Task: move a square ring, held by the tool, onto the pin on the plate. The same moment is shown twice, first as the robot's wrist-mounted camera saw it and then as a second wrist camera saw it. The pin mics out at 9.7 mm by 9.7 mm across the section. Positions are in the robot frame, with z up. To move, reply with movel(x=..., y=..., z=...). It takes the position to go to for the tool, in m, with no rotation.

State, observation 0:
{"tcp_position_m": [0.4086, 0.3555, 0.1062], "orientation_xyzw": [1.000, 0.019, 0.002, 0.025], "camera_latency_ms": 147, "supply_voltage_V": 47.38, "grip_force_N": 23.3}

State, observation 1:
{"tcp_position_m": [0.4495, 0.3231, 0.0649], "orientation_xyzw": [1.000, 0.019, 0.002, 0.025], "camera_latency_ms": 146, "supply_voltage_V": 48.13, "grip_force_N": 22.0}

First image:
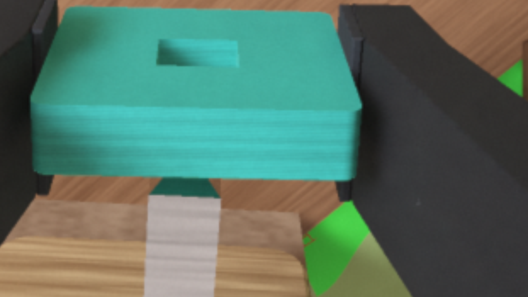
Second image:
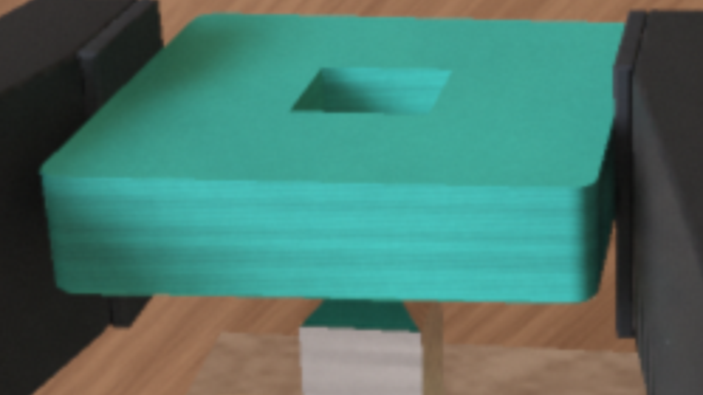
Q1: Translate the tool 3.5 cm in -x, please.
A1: movel(x=0.4145, y=0.3231, z=0.0649)
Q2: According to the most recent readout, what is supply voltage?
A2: 48.13 V
